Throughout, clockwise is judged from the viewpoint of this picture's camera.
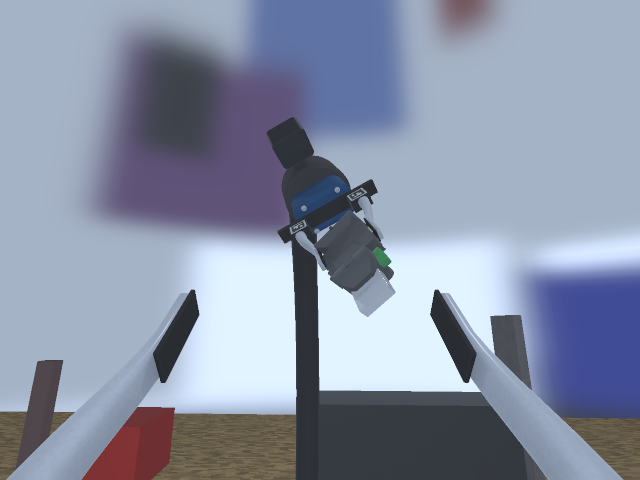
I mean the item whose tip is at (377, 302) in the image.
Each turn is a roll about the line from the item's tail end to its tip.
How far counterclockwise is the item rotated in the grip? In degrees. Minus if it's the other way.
+19

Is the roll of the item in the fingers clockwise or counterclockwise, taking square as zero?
Counterclockwise
